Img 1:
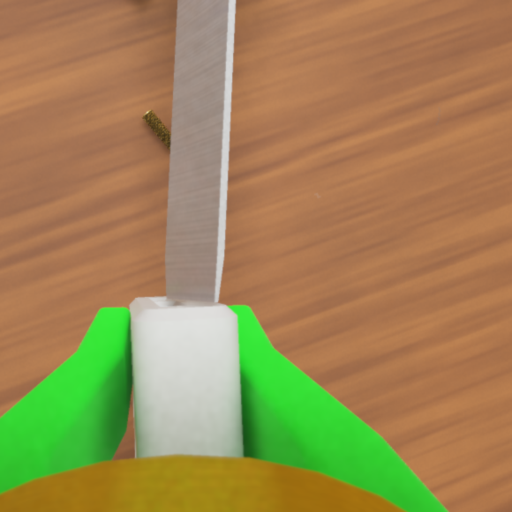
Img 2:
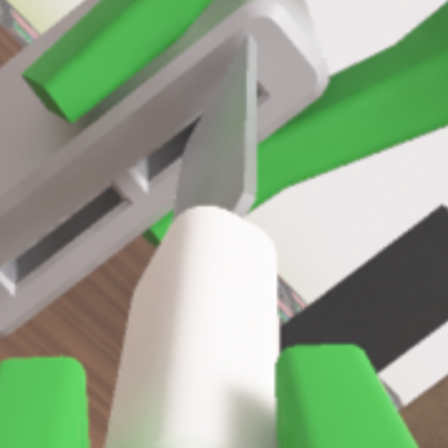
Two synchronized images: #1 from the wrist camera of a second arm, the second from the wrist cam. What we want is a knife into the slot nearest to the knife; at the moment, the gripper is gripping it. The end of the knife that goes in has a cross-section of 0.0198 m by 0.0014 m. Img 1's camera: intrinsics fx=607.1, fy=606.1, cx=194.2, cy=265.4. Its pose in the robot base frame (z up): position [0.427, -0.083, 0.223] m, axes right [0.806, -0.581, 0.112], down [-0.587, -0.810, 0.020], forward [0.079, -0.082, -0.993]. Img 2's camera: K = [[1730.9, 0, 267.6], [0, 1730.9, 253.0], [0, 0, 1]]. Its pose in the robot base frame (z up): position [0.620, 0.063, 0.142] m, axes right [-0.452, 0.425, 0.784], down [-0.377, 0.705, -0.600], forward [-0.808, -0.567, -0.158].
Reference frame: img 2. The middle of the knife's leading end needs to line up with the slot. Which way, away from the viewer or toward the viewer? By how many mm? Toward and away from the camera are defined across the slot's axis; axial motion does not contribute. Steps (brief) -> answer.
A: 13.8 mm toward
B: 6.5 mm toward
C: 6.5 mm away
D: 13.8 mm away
Img 2: tip at (219, 88), slot at (198, 132)
Img 1: tip at (190, 300), slot at (169, 303)
Let g be the gap along the axis, d the offset away from img 2's camera, and s the offset to the right in img 2
s ≈ 3.9 mm
In img 2 it looks -6.0 mm out along the axis: 0.34 g + 0.94 d - 0.02 s = -6.0
In img 1 it looks 0.4 mm out along the axis: 1.0 g + 0.02 d - 0.04 s = 0.4
Solving: g = 0.7 mm, d = -6.5 mm
Answer: C

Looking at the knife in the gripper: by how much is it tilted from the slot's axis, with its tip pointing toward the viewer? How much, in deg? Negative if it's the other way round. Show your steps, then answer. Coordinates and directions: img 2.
If it were straight, the knife would be seen about 19° from end-on
It's seen about 15° from end-on
Its back end leans 19 - 15 = 4° toward the viewer, so its tip points away from the viewer
Answer: -4

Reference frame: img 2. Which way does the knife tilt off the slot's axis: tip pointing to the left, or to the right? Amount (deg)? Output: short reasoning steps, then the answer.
Tip at (219, 88)
50 mm back along its center line: (210, 198)
If it were straight, that would be at (239, 223)
The difference has a component of 25.6 px to the left
At about 8.58 px/mm, that's 25.6 / 8.58 = 3.0 mm
Its back end leans asin(3.0 / 50) = 3° that way, so its tip points to the right
Answer: 3° right

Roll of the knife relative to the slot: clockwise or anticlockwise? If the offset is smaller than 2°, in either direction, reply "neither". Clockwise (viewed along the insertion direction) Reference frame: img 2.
Anticlockwise

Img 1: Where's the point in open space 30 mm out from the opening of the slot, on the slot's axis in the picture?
(162, 150)

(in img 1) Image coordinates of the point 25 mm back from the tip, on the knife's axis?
(196, 166)

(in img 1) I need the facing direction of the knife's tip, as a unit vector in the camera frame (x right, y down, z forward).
[-0.05, 1.00, -0.04]

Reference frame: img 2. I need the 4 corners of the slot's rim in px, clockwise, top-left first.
(134, 169), (249, 80), (262, 95), (147, 184)

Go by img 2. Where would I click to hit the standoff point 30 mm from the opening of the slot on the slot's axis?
(206, 211)

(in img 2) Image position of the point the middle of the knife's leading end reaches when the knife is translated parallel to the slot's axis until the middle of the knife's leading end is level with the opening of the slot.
(219, 87)

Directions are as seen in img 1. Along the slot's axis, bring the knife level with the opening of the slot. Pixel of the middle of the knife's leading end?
(190, 304)
